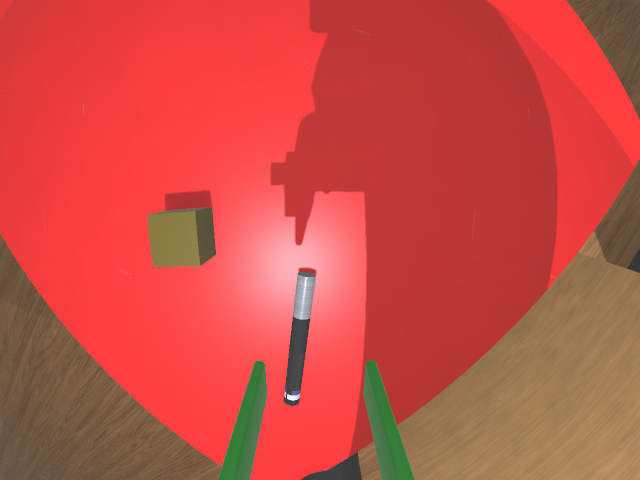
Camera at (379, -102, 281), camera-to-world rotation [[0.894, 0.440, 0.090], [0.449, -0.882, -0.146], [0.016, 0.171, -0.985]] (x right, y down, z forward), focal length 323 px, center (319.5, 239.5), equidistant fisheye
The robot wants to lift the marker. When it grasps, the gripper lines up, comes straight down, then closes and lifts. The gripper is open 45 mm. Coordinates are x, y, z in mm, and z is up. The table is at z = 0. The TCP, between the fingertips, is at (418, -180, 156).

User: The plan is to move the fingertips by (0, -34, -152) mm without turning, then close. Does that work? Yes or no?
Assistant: Yes

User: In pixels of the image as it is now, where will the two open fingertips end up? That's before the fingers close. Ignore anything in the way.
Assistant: (274, 313) and (322, 313)

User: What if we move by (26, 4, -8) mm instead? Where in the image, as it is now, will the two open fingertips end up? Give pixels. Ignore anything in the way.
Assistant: (320, 383) and (409, 379)

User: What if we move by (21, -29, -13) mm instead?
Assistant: (285, 417) and (367, 416)

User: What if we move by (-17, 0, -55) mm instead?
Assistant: (253, 317) and (327, 318)

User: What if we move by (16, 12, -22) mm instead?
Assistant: (309, 350) and (395, 348)
